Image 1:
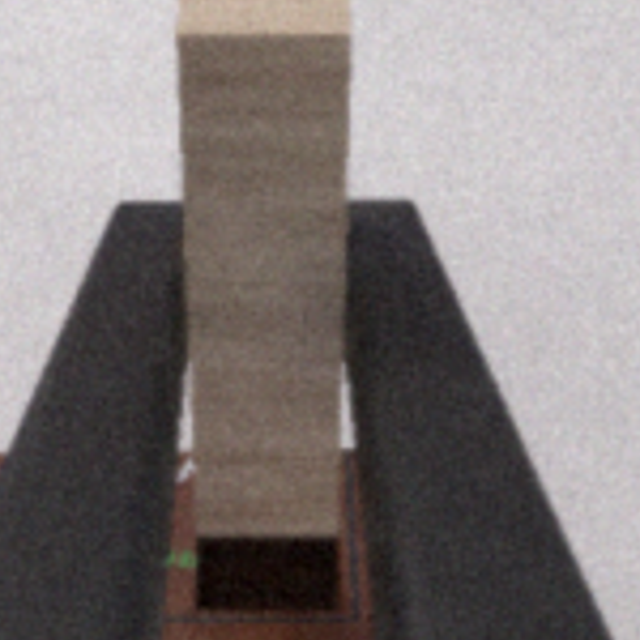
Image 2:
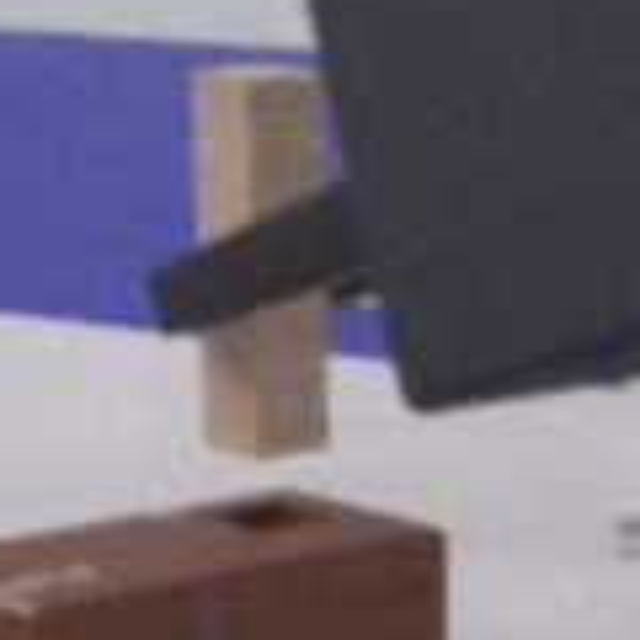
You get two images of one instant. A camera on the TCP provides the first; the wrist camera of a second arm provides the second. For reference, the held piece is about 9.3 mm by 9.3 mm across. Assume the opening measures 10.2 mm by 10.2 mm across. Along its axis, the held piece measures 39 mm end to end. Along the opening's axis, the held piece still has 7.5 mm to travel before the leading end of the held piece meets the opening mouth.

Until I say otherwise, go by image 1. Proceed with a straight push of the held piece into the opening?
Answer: Yes. It's lined up and straight, so push it straight in.
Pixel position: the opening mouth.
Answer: (268, 554)
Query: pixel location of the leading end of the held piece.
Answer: (266, 482)
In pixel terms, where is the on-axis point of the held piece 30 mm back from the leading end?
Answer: (264, 123)
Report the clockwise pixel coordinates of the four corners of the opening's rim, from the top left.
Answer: (197, 500), (338, 499), (344, 611), (194, 612)
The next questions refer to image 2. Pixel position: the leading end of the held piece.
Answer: (266, 448)
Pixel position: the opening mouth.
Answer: (268, 516)
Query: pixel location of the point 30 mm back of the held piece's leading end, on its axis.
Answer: (259, 162)
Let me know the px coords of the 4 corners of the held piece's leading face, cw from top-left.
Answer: (203, 447), (275, 435), (330, 449), (258, 461)
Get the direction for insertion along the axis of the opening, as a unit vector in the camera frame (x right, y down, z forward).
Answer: [-0.03, 0.96, 0.27]
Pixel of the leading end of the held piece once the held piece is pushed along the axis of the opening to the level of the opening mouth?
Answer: (268, 516)
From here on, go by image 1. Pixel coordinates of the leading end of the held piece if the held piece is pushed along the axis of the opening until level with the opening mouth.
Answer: (267, 555)
